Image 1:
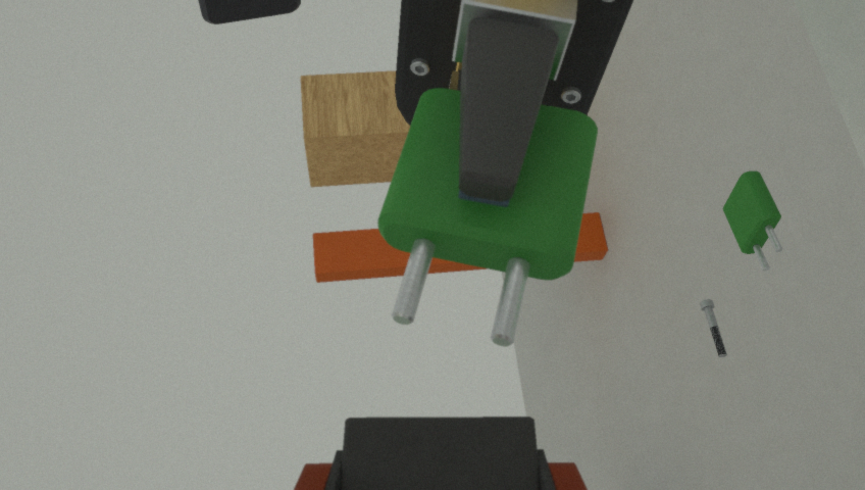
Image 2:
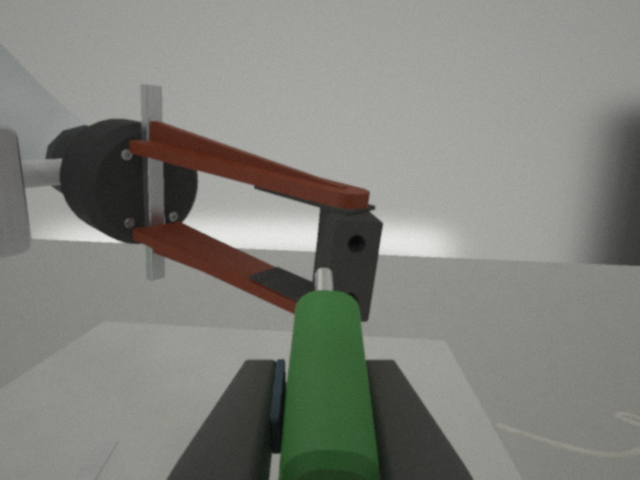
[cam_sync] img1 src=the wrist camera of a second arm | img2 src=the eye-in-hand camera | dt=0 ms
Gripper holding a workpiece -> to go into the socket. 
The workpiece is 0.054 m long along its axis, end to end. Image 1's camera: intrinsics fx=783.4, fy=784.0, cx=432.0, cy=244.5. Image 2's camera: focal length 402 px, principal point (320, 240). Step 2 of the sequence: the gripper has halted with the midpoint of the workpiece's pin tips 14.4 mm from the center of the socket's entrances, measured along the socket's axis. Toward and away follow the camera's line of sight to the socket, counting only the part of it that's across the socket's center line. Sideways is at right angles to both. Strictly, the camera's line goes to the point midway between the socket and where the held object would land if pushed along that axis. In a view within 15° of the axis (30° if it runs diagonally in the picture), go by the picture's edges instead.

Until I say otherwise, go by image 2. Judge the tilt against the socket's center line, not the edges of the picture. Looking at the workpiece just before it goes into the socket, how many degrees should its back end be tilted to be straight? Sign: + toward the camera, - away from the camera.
+7°
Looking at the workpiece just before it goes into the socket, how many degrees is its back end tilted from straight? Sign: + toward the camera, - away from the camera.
-7°
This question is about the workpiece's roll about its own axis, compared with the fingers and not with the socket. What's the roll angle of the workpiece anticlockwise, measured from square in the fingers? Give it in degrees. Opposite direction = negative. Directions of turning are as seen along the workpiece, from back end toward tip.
-7
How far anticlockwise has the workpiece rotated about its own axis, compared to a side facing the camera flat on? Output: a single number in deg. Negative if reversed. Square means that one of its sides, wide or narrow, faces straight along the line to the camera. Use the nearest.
-7
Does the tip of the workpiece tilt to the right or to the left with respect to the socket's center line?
right
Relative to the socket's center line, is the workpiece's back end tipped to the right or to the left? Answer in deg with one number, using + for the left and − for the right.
+15
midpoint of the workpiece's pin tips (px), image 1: (451, 331)
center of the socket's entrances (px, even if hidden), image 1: (439, 435)
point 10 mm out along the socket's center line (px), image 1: (439, 388)
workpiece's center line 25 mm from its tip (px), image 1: (479, 221)
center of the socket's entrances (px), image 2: (353, 273)
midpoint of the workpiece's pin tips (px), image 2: (319, 301)
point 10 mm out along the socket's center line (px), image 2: (362, 287)
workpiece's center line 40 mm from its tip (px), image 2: (319, 445)
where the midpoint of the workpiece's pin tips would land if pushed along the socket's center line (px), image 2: (310, 279)
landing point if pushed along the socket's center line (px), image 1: (452, 400)
